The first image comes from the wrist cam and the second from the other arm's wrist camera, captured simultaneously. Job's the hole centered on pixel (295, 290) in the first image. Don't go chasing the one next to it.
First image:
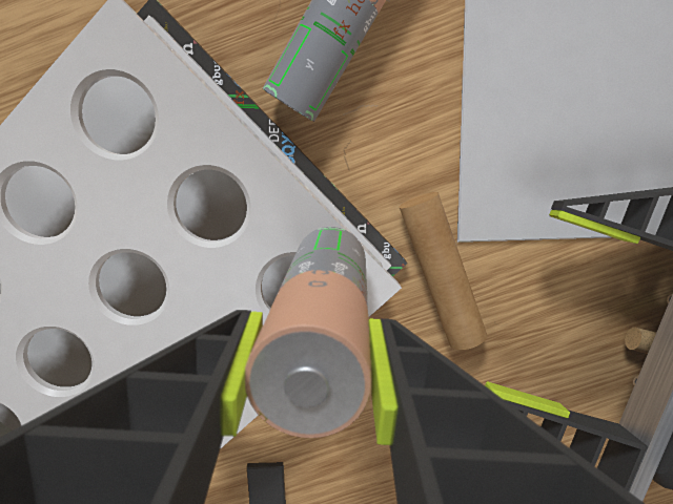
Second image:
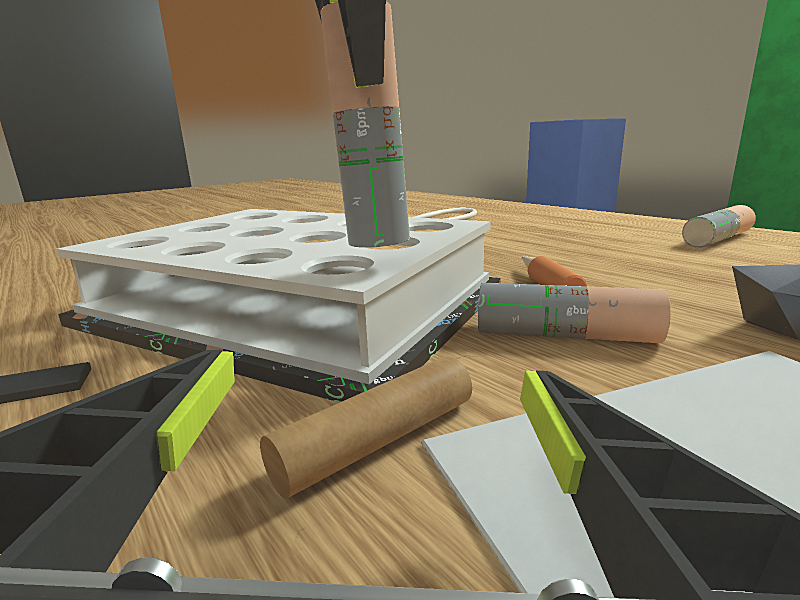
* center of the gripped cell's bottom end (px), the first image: (330, 260)
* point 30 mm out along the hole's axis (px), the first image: (287, 326)
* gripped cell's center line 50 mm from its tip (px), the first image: (317, 331)
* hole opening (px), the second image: (337, 264)
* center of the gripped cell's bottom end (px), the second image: (379, 241)
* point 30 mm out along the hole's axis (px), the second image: (330, 179)
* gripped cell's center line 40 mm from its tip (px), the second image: (366, 116)
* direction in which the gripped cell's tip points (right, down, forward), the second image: [0.09, 0.95, 0.29]
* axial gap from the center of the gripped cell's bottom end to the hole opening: 9.3 mm
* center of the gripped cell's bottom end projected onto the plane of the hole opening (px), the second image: (380, 268)
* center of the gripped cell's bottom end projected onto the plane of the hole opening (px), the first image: (330, 252)

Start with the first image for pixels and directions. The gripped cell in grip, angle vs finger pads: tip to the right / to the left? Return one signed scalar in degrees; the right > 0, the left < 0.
3.1

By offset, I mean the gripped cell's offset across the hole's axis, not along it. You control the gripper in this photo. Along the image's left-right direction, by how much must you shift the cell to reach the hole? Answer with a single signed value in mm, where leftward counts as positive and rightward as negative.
+9.9 mm

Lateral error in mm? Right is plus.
9.9 mm

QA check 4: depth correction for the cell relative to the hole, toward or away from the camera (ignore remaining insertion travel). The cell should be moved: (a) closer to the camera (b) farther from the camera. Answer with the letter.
b

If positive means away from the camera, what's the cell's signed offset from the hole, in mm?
-14.2 mm

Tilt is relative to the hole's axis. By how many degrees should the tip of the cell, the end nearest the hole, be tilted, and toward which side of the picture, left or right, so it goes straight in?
2.9° to the left

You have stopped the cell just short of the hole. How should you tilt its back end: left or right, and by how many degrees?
Right, 2.9°

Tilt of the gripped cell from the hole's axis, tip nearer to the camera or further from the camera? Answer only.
nearer

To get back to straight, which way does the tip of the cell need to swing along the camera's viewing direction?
Away from the camera
